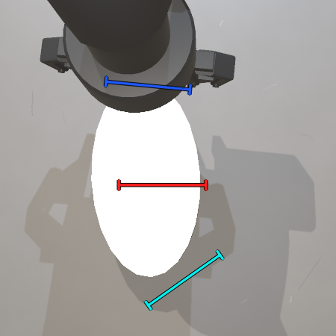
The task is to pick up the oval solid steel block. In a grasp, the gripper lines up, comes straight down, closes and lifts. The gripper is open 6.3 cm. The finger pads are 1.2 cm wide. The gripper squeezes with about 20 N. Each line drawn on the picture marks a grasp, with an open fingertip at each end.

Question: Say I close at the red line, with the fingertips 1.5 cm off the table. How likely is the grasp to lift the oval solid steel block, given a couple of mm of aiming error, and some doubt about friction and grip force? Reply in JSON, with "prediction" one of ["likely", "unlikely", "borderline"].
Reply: {"prediction": "unlikely"}
